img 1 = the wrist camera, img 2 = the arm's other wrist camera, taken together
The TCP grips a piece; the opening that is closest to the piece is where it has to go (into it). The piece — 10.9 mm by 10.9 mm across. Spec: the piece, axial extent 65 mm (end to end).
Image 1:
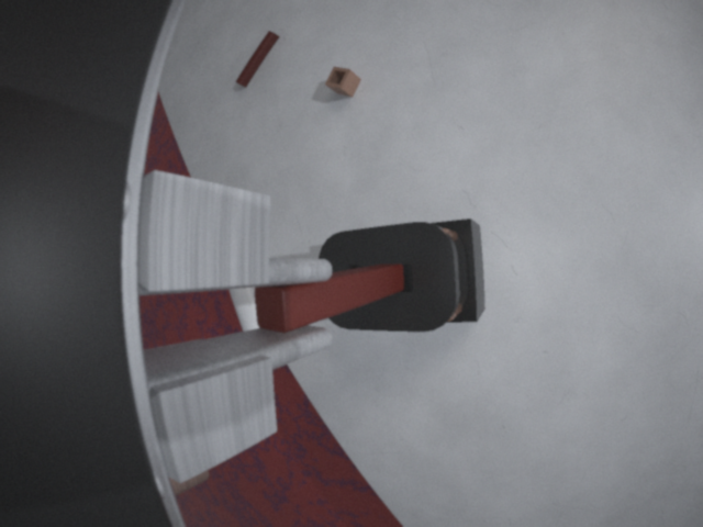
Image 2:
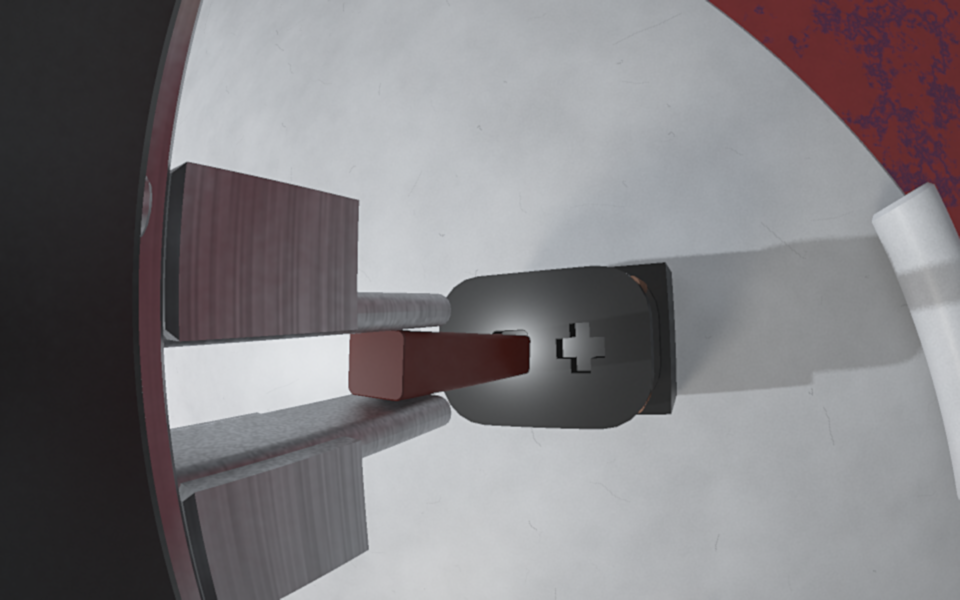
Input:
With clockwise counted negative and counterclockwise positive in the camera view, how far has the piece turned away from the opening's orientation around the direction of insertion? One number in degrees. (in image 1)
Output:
-4°
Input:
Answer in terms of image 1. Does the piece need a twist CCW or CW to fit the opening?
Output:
It needs a 4° twist CCW.
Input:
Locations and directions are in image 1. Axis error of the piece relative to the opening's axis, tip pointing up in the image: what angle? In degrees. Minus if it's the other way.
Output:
2
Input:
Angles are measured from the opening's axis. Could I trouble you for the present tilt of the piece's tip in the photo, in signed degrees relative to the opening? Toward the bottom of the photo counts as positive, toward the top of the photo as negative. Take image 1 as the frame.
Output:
-2°
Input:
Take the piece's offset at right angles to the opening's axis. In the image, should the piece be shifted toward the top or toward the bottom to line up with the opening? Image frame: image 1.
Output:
Toward the bottom
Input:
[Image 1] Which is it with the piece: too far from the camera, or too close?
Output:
Too far from the camera, 1.8 mm.
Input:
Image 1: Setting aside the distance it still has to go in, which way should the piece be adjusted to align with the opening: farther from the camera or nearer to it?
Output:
Nearer
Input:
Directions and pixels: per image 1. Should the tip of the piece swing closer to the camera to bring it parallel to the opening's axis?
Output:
no
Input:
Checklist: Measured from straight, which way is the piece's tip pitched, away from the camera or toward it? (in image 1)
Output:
The tip is pitched 4° toward the camera.
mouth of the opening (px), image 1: (399, 278)
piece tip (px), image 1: (391, 277)
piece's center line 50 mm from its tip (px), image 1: (309, 298)
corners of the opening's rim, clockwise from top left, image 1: (385, 266), (410, 264), (412, 291), (387, 292)
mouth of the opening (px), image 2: (509, 350)
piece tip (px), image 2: (512, 354)
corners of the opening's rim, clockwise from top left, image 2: (491, 331), (527, 330), (528, 369), (493, 369)
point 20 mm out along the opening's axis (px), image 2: (478, 355)
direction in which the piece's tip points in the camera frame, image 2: [0.39, 0.08, 0.92]
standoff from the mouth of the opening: 3.3 mm
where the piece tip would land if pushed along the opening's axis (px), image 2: (516, 353)
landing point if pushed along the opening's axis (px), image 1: (394, 276)
